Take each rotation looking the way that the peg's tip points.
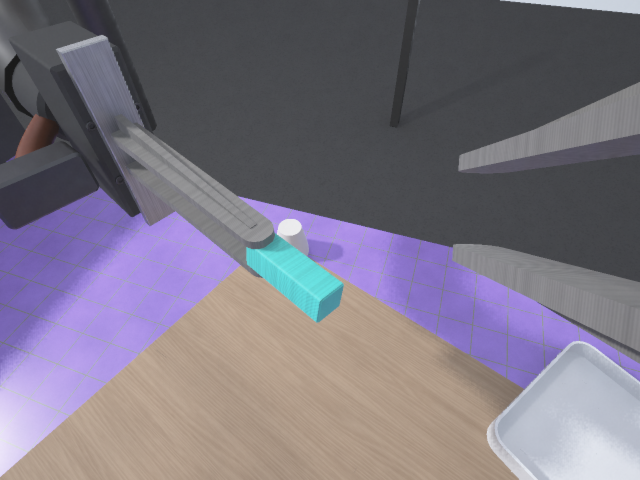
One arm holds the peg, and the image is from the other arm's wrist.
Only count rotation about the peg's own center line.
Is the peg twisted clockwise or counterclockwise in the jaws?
Counterclockwise
